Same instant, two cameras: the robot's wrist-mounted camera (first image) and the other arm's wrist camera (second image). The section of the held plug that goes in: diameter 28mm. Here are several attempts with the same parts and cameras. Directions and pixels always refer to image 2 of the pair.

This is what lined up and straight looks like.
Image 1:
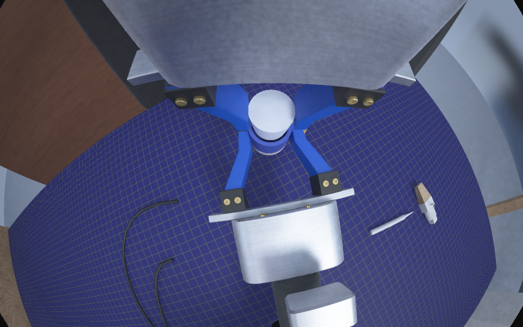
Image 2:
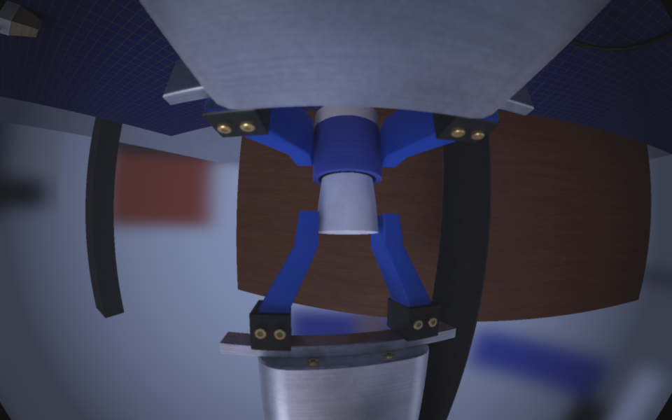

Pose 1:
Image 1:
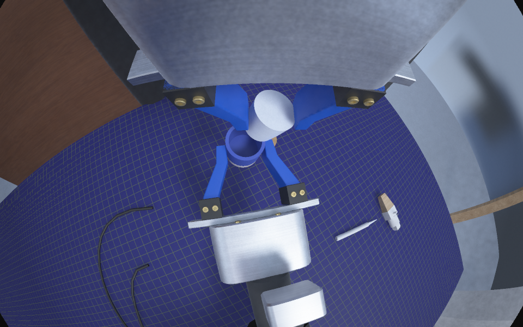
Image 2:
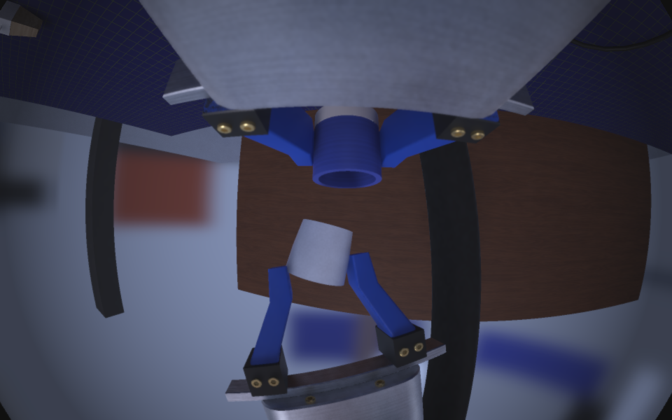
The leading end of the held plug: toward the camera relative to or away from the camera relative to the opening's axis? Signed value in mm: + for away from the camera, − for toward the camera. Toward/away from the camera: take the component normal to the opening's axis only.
3.2
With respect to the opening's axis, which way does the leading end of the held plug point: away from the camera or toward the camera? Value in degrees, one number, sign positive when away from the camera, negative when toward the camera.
-1
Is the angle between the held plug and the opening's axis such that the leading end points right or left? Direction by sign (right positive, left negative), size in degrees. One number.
14
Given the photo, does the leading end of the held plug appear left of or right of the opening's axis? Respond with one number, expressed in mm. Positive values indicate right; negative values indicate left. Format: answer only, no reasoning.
-9.3
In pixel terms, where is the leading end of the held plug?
[327, 226]
